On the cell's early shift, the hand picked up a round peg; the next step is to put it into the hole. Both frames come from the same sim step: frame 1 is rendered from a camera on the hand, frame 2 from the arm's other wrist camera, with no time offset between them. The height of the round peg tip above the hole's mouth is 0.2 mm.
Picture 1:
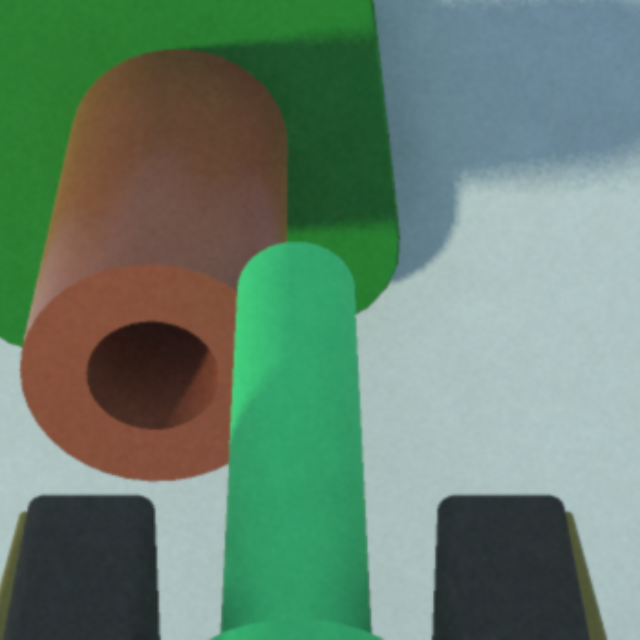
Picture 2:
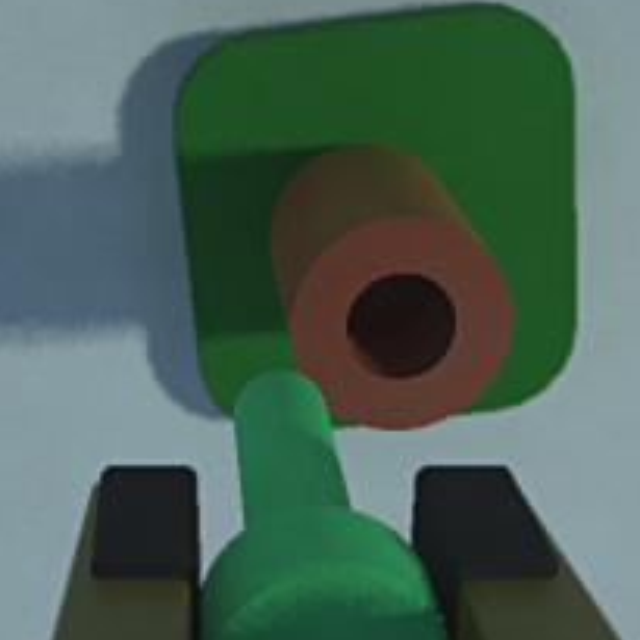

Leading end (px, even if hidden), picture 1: (296, 286)
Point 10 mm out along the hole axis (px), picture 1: (141, 472)
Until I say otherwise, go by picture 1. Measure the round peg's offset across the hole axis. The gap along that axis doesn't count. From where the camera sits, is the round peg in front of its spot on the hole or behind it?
in front
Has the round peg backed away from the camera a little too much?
No
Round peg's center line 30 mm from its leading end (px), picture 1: (296, 616)
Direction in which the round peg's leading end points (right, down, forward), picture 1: [0.00, -0.41, 0.91]
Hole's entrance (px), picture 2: (401, 326)
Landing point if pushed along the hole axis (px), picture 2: (279, 412)
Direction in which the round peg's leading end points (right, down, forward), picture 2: [0.00, -0.44, 0.90]
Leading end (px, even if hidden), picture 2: (279, 412)
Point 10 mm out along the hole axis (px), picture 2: (417, 364)
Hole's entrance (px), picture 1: (152, 376)
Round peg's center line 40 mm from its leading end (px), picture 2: (317, 628)
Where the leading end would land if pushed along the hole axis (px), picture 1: (296, 285)
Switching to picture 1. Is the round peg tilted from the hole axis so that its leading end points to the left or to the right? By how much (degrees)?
0°
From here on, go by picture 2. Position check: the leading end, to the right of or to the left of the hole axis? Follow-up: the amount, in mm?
Left, 12 mm
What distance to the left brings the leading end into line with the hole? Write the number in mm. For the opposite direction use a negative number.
-12
